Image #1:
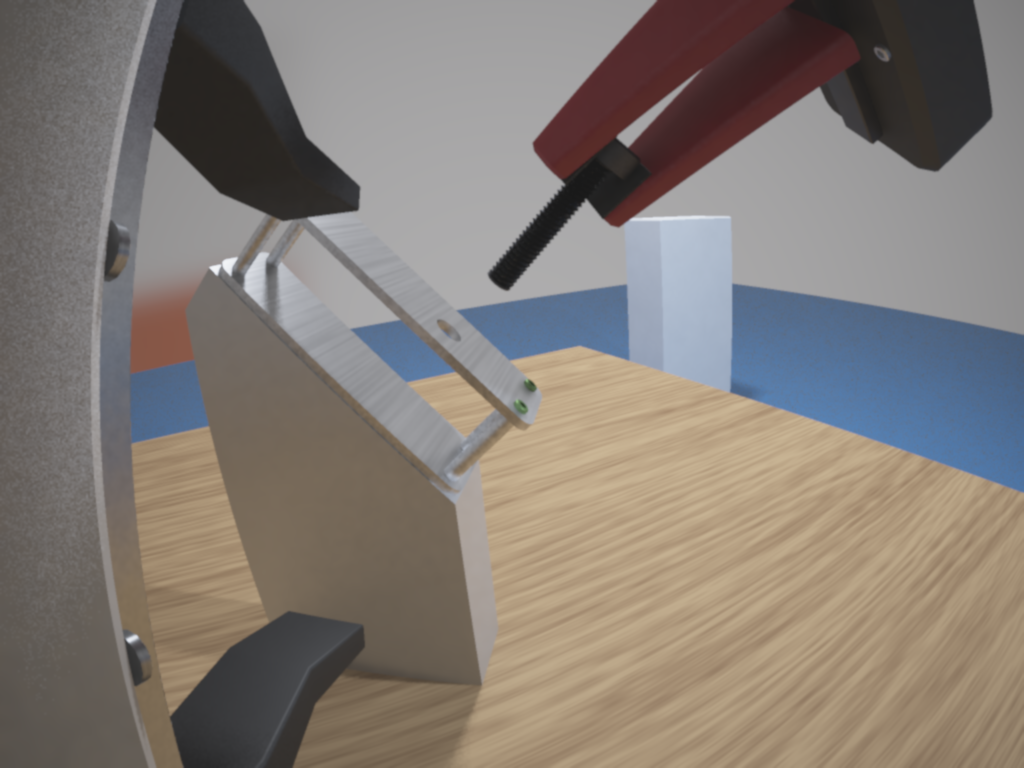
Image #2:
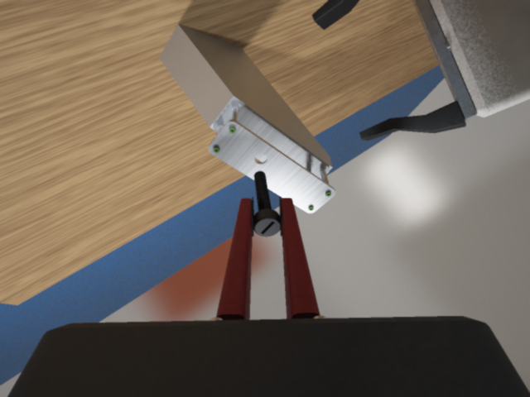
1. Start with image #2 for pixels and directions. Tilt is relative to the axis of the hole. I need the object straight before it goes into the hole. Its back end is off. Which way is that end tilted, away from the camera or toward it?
Toward the camera.
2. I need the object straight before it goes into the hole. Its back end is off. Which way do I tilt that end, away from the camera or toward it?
Away from the camera.
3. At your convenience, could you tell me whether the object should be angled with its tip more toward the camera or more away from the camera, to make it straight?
Toward
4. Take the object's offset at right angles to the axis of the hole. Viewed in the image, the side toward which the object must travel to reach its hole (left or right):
Right
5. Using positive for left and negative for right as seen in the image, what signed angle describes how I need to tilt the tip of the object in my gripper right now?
-5°
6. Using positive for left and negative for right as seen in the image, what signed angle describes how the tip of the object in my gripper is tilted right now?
5°
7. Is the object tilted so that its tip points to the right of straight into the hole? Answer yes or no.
no
